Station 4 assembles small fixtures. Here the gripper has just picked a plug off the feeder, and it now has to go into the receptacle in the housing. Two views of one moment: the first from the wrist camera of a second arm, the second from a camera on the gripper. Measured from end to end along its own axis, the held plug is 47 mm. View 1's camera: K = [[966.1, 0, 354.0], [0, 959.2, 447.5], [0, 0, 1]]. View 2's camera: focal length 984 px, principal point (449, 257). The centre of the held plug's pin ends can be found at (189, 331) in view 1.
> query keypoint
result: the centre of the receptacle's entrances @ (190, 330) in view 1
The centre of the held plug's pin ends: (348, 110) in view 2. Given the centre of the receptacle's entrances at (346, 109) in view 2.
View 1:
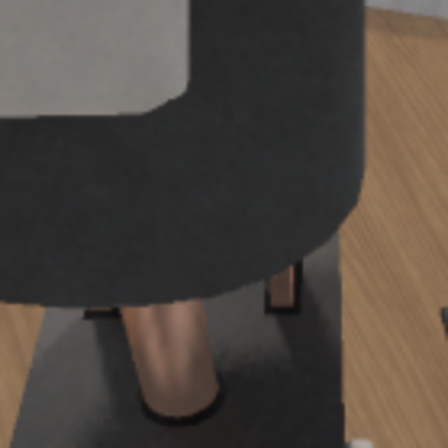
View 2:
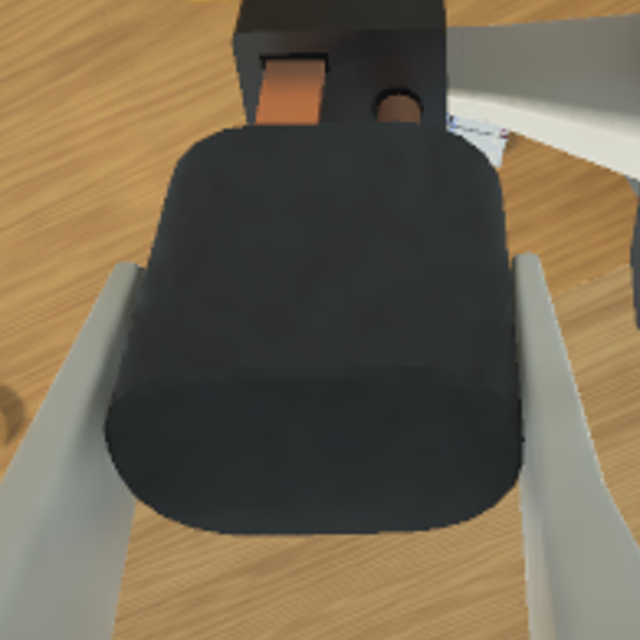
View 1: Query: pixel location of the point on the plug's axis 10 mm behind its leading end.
(166, 213)
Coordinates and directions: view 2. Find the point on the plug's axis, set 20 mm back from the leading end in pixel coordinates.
(337, 231)
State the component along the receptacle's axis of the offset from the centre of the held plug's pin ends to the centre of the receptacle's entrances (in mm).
0.2 mm
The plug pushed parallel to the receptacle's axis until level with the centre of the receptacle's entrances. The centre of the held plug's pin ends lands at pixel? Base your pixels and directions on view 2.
(348, 109)
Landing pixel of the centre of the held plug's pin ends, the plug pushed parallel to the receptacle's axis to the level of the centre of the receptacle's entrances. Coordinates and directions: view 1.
(189, 333)
